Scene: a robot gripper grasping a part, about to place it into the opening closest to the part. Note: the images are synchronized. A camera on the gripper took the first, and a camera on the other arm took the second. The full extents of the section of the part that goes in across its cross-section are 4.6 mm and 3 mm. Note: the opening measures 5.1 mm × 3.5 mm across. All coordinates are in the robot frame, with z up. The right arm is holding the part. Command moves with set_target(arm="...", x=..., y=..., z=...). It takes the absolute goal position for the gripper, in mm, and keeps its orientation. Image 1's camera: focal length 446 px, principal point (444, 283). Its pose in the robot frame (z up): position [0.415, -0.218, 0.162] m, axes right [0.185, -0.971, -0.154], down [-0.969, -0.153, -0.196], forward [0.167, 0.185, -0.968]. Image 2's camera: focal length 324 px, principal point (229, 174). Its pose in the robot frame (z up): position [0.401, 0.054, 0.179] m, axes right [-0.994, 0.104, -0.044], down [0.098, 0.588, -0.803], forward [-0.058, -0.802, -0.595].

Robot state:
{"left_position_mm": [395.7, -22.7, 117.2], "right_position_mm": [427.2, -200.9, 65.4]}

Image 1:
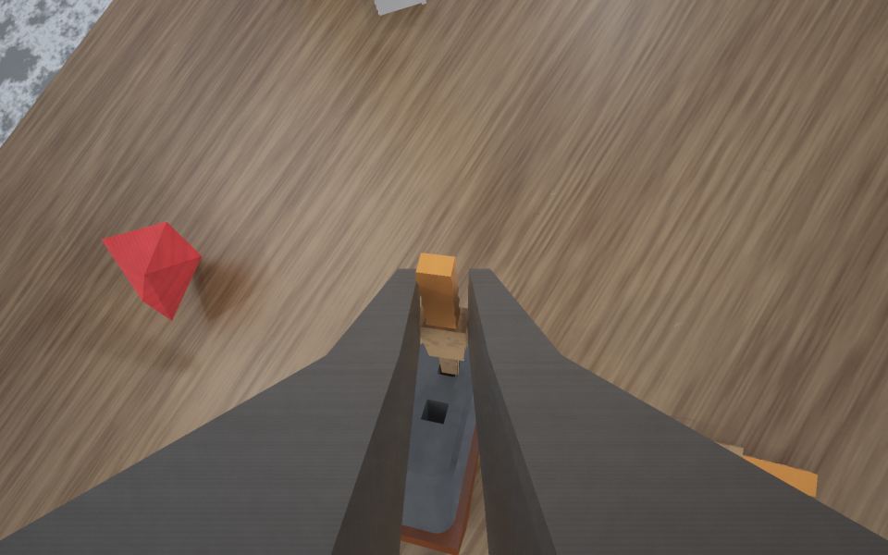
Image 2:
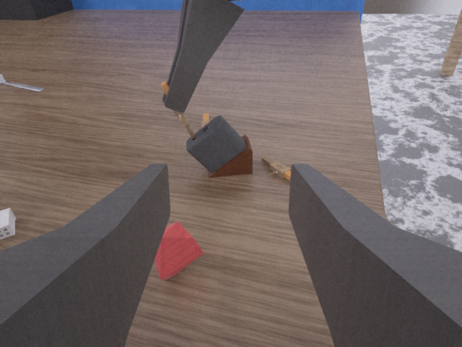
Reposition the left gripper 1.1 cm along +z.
set_target(arm="left", x=395.7, y=-22.7, z=128.2)
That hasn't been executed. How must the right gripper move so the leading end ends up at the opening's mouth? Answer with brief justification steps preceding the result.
Now at [427.2, -200.9, 65.4]
Move by [-0.3, 1.1, -0.3]
x: 427.2 - 0.3 = 426.9
y: -200.9 + 1.1 = -199.8
z: 65.4 - 0.3 = 65.1
Answer: set_target(arm="right", x=426.9, y=-199.8, z=65.1)
